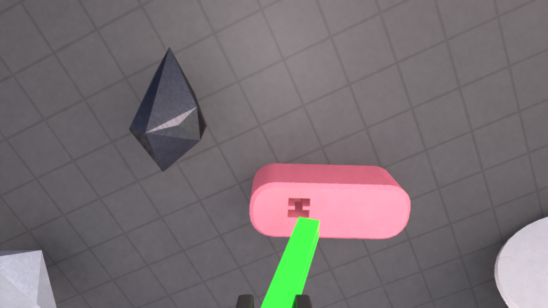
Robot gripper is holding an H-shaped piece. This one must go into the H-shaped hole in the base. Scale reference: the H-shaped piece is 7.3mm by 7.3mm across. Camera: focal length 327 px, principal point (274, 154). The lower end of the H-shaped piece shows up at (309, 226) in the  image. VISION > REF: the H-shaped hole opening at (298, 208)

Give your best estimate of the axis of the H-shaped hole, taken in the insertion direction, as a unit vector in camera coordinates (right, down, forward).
[0.00, -0.32, 0.95]
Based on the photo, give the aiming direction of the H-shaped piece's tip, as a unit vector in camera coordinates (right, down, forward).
[0.31, -0.42, 0.85]
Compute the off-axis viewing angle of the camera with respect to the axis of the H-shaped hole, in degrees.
29 deg
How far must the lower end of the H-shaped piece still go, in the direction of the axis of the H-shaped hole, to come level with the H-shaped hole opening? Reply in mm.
8.0 mm
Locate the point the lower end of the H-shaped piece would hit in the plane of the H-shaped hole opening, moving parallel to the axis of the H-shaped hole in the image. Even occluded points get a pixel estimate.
(307, 215)
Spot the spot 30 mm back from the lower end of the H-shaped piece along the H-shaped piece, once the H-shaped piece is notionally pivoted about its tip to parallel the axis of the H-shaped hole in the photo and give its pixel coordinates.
(321, 286)
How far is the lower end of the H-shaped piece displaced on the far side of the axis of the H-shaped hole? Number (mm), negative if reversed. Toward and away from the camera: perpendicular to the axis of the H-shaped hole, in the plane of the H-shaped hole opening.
3.4
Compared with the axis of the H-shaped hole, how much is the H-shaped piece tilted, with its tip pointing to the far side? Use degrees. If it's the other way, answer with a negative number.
-4
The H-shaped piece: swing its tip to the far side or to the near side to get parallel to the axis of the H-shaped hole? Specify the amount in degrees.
far side, 4 deg
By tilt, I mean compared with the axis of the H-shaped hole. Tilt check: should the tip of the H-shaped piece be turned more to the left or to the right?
left
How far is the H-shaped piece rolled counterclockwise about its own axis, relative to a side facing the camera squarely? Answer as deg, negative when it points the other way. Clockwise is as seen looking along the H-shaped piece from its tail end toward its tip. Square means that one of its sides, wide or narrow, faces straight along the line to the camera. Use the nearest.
14
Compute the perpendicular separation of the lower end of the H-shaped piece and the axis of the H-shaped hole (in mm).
4.3 mm
